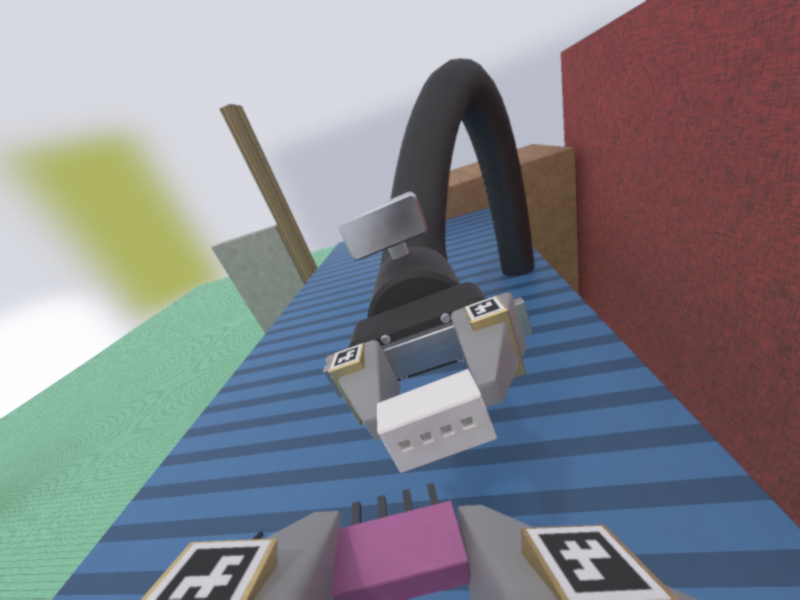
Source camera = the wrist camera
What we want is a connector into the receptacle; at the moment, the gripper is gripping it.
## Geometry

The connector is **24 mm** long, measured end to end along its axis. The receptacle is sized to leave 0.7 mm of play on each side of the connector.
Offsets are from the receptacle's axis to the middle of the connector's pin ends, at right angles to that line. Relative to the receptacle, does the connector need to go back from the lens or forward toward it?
Forward toward the lens, 5.3 mm.
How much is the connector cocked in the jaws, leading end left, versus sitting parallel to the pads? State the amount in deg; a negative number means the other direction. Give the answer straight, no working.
5
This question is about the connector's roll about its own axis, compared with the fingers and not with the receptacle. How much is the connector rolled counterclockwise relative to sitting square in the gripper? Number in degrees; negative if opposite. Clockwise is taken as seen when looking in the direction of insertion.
10
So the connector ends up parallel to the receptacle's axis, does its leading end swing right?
yes
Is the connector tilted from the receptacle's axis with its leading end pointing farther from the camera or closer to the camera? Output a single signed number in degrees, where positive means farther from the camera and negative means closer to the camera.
0
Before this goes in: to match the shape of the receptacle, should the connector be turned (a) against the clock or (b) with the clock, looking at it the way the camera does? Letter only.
a
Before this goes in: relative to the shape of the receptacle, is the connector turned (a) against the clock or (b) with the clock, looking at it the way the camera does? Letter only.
b
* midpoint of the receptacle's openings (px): (436, 434)
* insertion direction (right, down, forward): [-0.06, -0.36, 0.93]
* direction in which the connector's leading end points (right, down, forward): [-0.11, -0.34, 0.93]
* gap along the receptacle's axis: 16.5 mm
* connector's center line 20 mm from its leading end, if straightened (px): (398, 569)
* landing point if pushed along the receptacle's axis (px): (391, 452)
